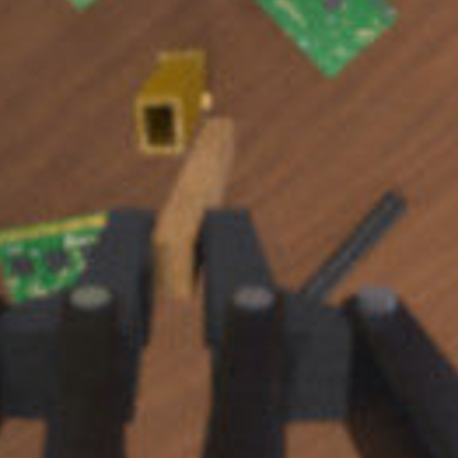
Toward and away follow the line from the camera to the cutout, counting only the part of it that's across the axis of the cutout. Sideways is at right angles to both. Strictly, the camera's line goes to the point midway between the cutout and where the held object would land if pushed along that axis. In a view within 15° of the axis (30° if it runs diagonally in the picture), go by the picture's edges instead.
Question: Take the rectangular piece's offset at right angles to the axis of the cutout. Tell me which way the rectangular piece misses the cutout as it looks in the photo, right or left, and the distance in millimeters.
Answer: Right, 14.9 millimeters

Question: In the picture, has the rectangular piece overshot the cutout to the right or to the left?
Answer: It has overshot to the right.

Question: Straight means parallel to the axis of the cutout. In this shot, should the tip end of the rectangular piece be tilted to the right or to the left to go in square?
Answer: It should be tilted to the left.

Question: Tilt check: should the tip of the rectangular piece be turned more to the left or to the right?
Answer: left

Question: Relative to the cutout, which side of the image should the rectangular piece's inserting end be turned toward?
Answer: Left
